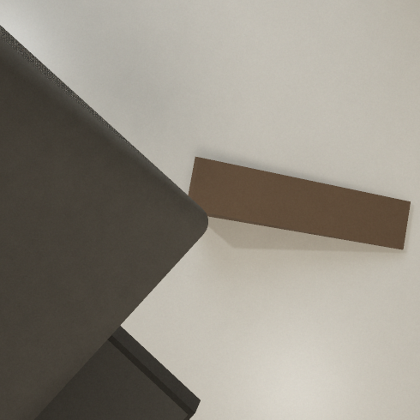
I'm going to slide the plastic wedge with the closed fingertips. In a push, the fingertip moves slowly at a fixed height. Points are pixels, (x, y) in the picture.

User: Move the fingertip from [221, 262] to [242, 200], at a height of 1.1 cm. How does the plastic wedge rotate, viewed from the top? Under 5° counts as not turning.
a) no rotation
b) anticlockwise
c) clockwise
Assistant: c
